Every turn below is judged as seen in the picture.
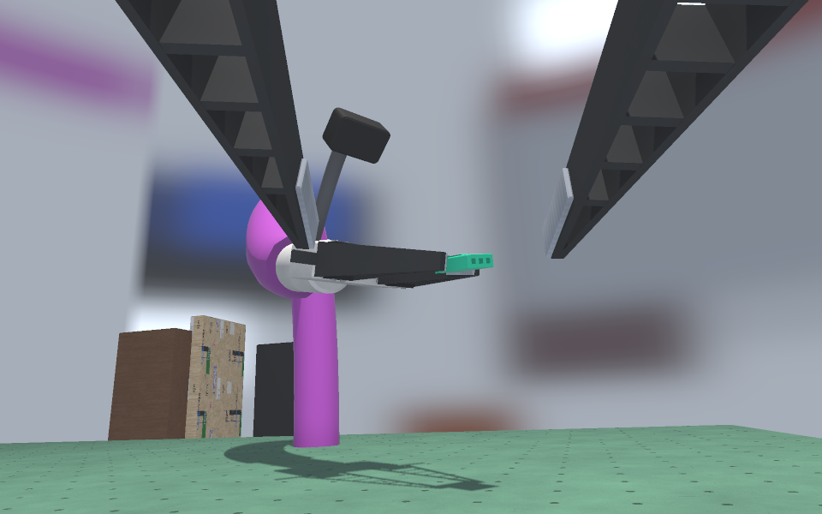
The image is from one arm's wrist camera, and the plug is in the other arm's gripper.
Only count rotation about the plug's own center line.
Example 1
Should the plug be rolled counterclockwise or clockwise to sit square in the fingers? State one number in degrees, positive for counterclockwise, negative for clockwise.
-9
